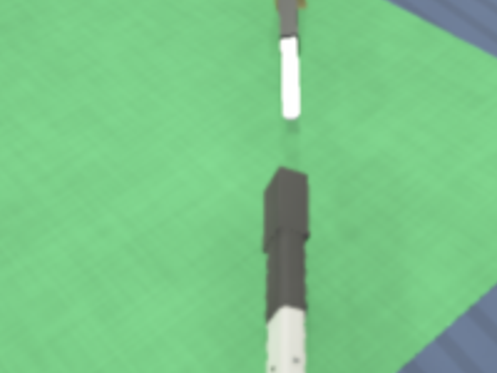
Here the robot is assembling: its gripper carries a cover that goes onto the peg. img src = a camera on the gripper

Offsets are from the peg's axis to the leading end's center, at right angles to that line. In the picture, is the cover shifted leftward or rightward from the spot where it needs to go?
It's shifted leftward.
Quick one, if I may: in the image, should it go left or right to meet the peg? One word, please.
right
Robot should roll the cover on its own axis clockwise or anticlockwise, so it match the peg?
anticlockwise
